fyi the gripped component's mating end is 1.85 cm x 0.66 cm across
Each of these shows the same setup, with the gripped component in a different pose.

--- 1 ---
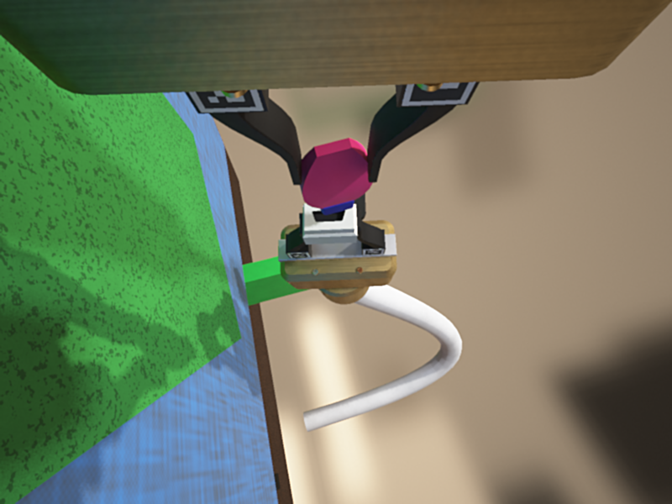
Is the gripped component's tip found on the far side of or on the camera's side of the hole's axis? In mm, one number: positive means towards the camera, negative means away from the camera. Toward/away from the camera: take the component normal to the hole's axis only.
3.4
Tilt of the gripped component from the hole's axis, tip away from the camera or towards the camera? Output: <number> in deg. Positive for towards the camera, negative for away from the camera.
0

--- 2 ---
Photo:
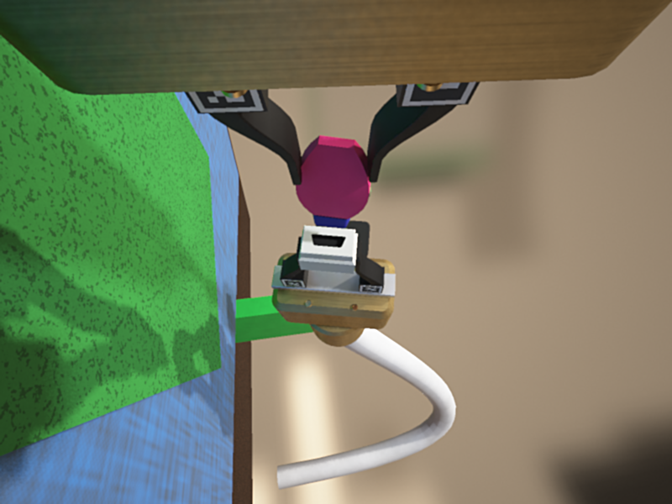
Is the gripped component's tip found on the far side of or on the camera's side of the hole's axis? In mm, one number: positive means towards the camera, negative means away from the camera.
-1.4
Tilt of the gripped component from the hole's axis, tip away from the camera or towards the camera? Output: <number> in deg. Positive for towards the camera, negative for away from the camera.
3

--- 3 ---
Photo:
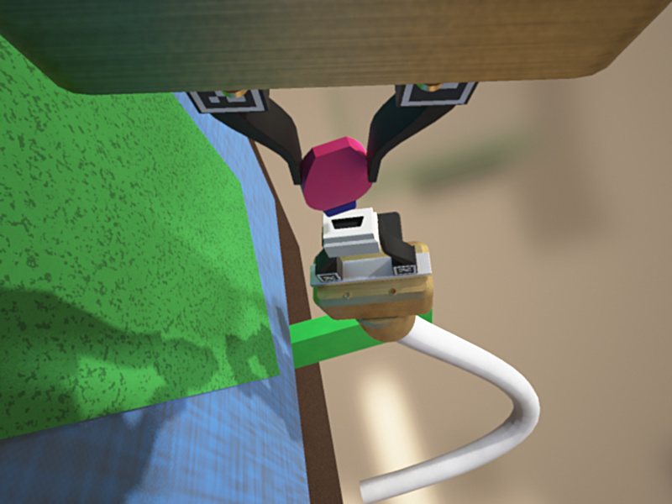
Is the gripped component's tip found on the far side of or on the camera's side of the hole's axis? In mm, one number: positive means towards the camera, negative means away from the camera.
3.8
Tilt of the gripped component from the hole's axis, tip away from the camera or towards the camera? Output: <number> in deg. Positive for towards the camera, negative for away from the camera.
-11

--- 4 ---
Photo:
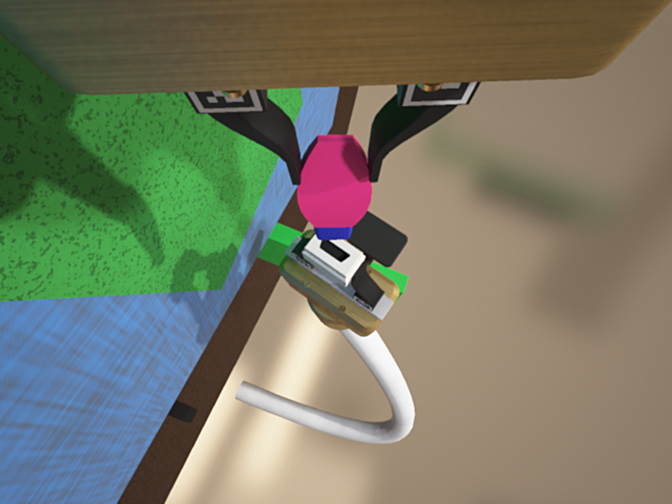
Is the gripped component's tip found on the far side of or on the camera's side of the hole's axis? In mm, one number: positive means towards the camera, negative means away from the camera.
-0.1
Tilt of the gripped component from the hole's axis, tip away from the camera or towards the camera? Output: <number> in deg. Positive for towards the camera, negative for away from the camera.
20

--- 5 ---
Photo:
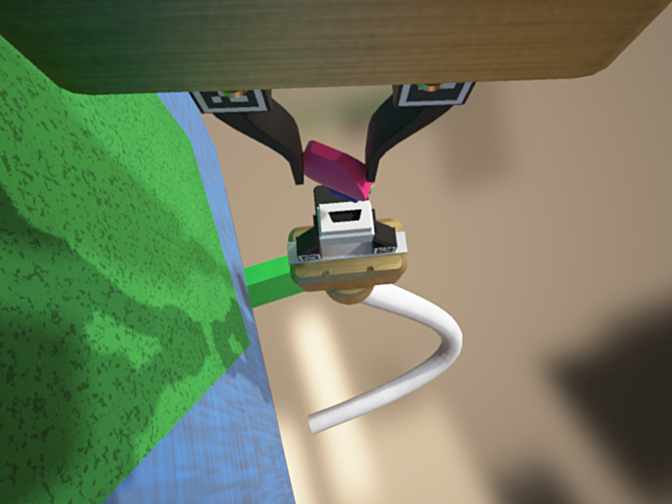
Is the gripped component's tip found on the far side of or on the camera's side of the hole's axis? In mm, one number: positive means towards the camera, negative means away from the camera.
-4.5
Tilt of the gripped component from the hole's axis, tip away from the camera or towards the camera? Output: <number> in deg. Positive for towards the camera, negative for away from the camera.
-10
